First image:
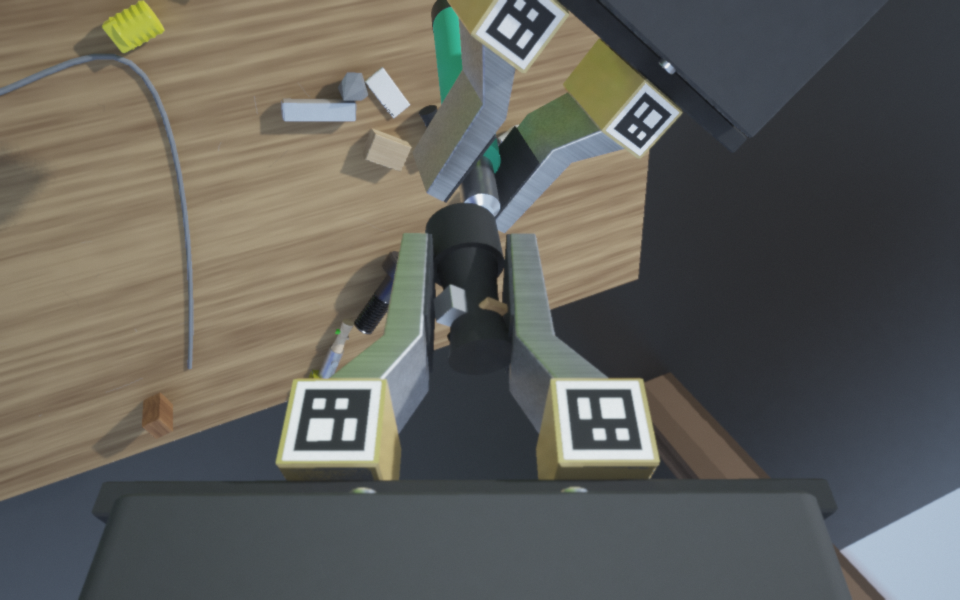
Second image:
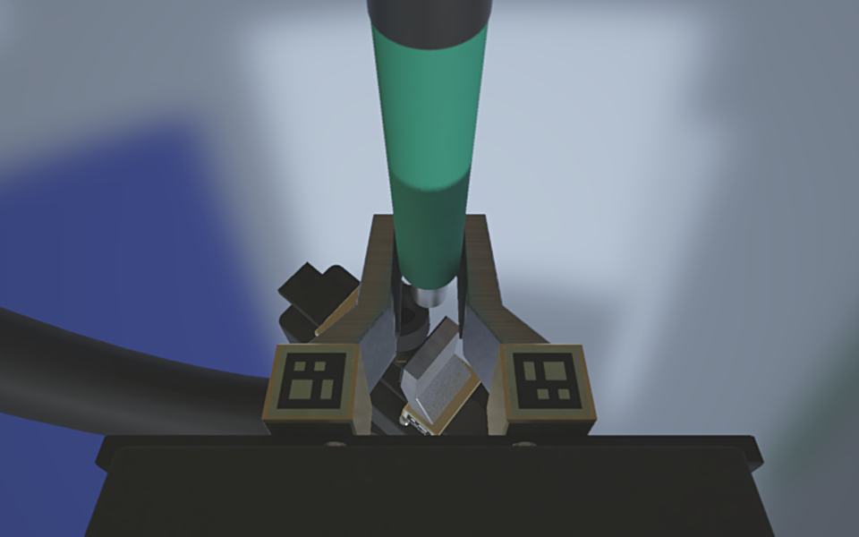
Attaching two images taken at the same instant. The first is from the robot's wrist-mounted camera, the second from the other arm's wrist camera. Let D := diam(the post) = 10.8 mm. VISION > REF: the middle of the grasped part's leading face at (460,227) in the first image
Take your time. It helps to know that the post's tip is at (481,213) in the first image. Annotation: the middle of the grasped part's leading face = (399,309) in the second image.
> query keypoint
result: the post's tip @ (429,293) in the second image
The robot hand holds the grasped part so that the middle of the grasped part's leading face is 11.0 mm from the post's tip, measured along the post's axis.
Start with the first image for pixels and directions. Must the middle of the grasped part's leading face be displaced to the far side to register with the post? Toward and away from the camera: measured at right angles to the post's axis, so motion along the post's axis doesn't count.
Yes
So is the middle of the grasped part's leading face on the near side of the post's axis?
Yes
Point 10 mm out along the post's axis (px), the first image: (485,240)
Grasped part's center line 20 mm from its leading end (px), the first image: (470,288)
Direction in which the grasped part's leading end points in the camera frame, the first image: [-0.14, -0.80, 0.59]
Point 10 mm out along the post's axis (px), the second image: (429,305)
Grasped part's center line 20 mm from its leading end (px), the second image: (404,331)
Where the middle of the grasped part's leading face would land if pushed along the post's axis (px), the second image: (397,295)
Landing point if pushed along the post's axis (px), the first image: (457,197)
